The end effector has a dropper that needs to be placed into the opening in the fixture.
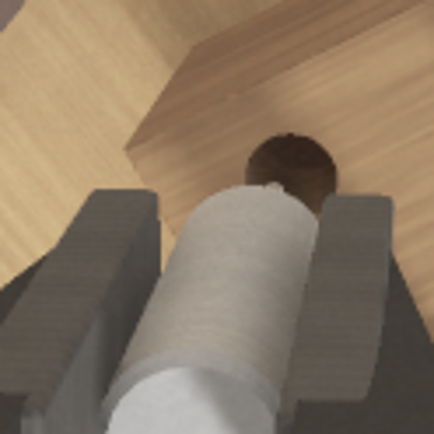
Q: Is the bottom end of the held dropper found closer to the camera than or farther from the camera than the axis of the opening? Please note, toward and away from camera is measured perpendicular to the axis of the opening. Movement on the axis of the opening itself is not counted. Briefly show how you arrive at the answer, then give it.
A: Leading end at (274, 190), opening at (291, 178)
Gap along the axis ≈ 3.0 mm
Pushed straight in, it lands at (277, 181)
Its miss has a component of 7.5 px farther from the camera
Scale that way ≈ 8.69 px/mm
Offset = 7.5 / 8.69 = 0.9 mm
Answer: farther
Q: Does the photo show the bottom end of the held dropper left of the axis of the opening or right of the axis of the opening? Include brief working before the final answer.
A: Leading end at (274, 190), opening at (291, 178)
Gap along the axis ≈ 3.0 mm
Pushed straight in, it lands at (277, 181)
Its miss has a component of 12.1 px left
Scale that way ≈ 9.18 px/mm
Offset = 12.1 / 9.18 = 1.3 mm
Answer: left
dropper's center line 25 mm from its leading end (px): (245, 283)
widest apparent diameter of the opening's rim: 93 px
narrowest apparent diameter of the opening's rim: 87 px
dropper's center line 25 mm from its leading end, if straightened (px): (243, 283)
